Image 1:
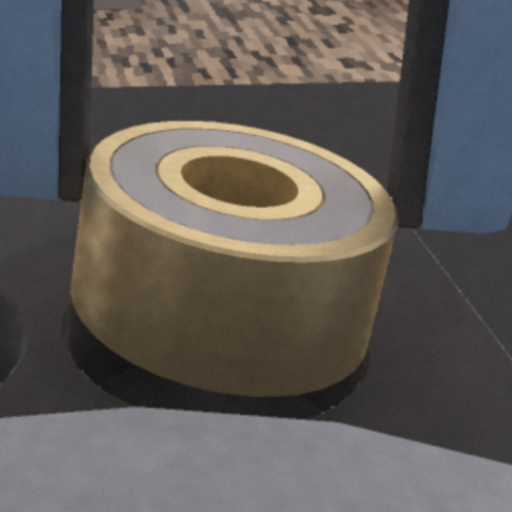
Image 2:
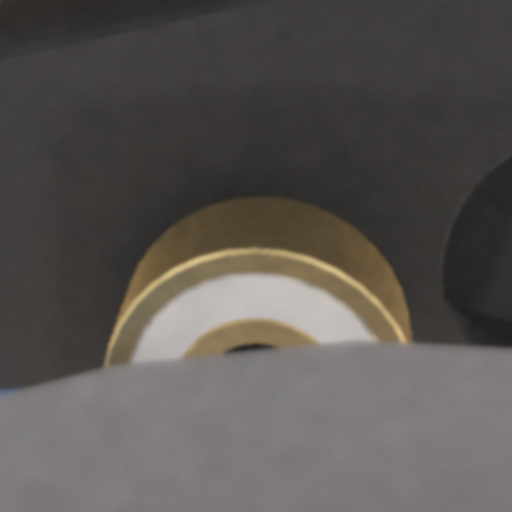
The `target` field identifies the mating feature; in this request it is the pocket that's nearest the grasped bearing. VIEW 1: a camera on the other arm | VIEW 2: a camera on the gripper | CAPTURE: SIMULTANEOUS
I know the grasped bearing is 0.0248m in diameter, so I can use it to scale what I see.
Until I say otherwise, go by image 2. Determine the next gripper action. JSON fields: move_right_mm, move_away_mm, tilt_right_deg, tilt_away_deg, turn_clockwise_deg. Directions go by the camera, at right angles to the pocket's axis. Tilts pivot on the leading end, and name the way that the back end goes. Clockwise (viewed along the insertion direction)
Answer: {"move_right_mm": -0.1, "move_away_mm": 2.6, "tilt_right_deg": 6, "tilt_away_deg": 1, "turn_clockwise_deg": 0}
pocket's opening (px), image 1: (211, 332)
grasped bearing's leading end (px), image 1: (216, 304)
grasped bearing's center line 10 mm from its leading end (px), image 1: (235, 199)
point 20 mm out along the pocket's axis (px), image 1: (226, 121)
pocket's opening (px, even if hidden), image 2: (264, 337)
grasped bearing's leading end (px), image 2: (264, 332)
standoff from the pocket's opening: 4.4 mm
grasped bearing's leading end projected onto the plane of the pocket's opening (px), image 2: (262, 310)
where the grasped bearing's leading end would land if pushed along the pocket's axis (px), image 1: (213, 349)
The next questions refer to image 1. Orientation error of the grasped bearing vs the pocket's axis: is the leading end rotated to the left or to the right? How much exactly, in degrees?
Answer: left, 6 degrees
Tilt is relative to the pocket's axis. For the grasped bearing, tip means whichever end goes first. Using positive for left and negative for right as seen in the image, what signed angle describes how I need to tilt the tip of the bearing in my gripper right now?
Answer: -6°
